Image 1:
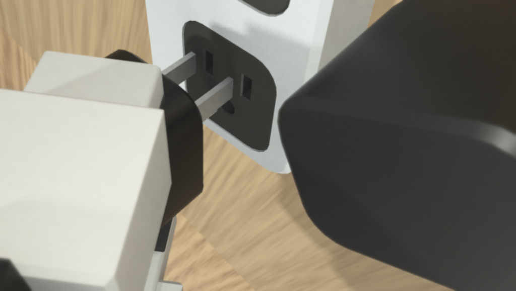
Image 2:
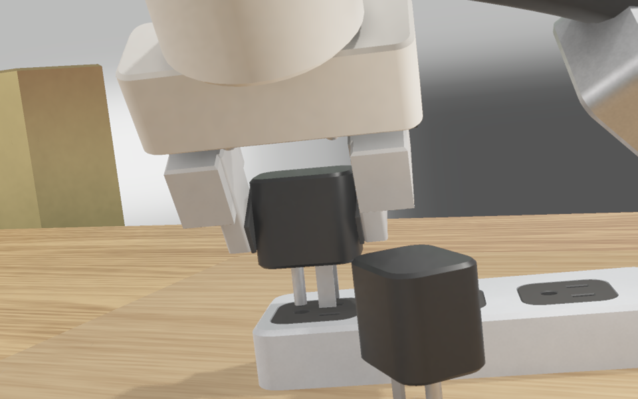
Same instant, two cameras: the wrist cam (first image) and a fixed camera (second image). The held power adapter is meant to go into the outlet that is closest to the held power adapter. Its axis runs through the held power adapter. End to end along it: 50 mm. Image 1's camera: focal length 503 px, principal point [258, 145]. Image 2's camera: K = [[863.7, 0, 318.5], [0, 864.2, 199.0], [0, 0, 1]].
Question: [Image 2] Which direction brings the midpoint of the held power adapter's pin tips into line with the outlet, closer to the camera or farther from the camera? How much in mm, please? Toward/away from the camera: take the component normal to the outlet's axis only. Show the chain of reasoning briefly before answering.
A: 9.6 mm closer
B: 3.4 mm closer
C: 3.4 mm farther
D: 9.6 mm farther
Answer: Image 2: tip at [316, 304], outlet at [317, 310]
Image 1: tip at [212, 88], outlet at [226, 90]
Let g be the gap along the axis, d the offset away from image 2's camera, and s the offset to the right in image 2
s ≈ -0.1 mm
In image 2 it looks 2.3 mm out along the axis: 0.97 g + 0.26 d = 2.3
In image 1 it looks -2.5 mm across the axis (down is positive): -0.76 d - 0.66 s = -2.5
Solving: g = 1.5 mm, d = 3.4 mm
Final answer: B
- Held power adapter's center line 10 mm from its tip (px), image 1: [185, 108]
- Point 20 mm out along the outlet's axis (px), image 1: [170, 133]
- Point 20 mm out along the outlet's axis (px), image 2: [311, 258]
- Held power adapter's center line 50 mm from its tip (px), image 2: [303, 173]
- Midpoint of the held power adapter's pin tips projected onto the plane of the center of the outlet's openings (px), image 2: [316, 307]
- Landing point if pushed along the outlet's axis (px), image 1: [216, 85]
